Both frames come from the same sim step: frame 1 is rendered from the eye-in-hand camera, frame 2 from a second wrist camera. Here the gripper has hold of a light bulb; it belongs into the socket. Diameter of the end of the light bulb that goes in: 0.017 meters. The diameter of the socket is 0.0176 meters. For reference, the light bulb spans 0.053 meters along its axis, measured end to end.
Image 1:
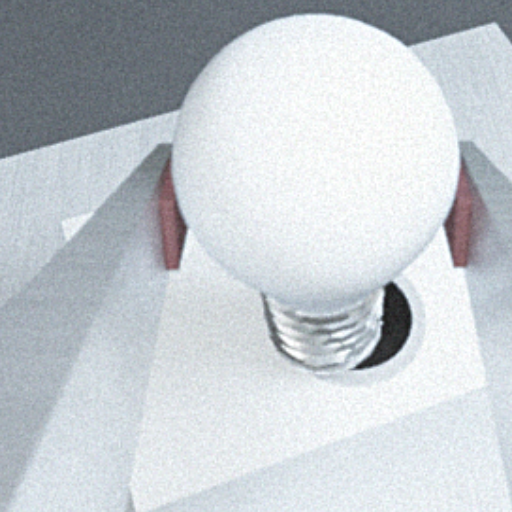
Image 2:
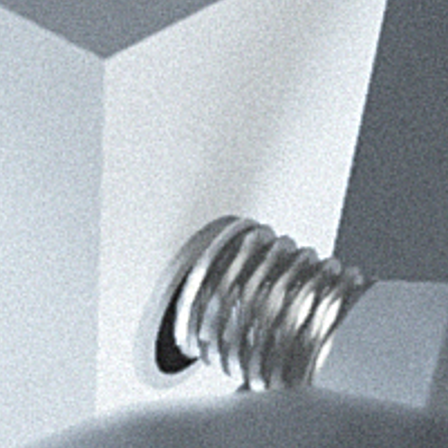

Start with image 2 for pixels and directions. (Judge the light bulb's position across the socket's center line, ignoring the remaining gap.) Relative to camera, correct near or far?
Far
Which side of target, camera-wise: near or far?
Near.
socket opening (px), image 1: [353, 316]
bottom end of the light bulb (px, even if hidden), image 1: [323, 324]
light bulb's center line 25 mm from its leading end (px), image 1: [318, 221]
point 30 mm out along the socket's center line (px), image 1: [360, 190]
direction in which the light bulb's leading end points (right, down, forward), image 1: [0.04, 0.63, 0.77]
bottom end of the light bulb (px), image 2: [217, 284]
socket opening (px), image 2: [203, 306]
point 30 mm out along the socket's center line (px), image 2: [432, 436]
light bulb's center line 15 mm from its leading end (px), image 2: [335, 345]
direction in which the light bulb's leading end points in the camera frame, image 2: [-0.87, -0.44, 0.22]
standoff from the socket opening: 2 mm
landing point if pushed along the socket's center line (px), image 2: [203, 276]
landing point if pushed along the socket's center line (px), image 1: [323, 330]
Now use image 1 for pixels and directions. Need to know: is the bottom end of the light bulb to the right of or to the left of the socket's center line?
left
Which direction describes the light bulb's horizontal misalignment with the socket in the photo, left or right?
Left
